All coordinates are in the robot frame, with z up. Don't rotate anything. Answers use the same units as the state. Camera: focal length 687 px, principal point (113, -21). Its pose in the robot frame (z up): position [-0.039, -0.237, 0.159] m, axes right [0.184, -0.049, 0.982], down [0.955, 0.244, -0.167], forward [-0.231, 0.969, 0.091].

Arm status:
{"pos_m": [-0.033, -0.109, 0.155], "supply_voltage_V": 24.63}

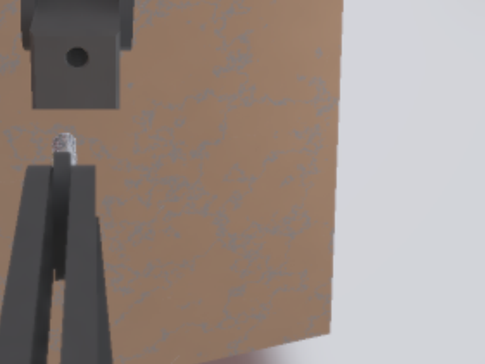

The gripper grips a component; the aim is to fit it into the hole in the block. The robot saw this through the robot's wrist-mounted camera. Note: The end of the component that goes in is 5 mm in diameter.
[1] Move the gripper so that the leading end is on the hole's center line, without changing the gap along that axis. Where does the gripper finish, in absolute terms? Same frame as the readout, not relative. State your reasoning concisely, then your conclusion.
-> Now at [-0.033, -0.109, 0.155]
Move by [0.002, 0.001, 0.001]
x: -0.033 + 0.002 = -0.031
y: -0.109 + 0.001 = -0.108
z: 0.155 + 0.001 = 0.156
Final answer: [-0.031, -0.108, 0.156]
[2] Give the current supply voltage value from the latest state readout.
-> 24.63 V
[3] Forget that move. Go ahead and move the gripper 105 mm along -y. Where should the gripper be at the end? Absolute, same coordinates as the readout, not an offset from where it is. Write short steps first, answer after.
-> Now at [-0.033, -0.109, 0.155]
Move by [0.000, -0.105, 0.000]
x: -0.033 + 0.000 = -0.033
y: -0.109 - 0.105 = -0.214
z: 0.155 + 0.000 = 0.155
Final answer: [-0.033, -0.214, 0.155]
